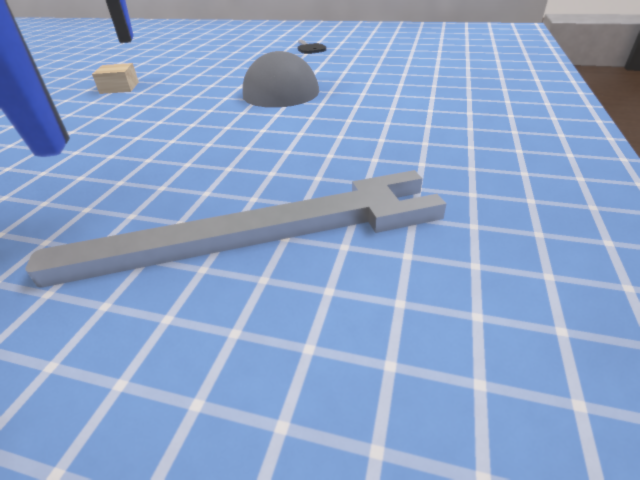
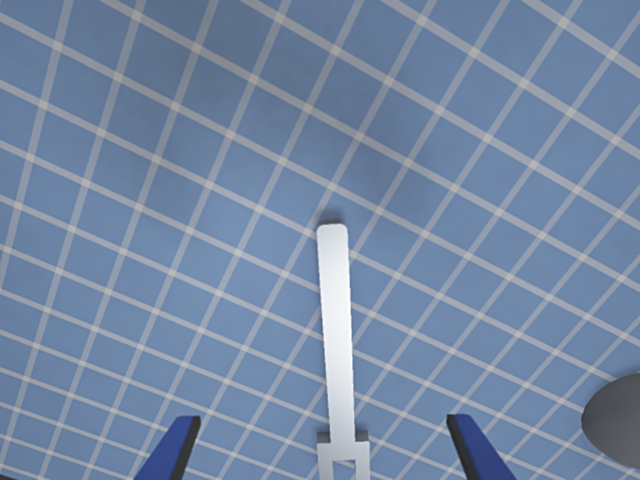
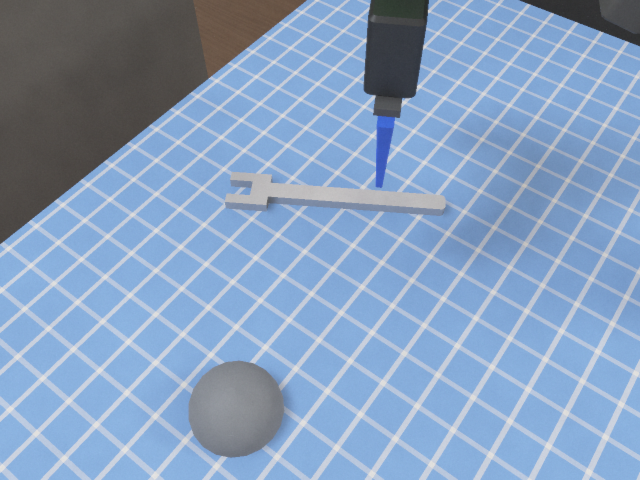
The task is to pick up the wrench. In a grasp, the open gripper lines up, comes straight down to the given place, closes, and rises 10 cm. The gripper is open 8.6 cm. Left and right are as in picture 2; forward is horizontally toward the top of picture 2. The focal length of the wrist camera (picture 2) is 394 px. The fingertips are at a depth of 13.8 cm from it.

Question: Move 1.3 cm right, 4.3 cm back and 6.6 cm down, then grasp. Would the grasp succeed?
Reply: Yes

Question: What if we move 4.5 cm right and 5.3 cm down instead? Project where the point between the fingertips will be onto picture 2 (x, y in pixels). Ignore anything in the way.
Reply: (417, 330)

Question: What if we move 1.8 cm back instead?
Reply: (323, 455)
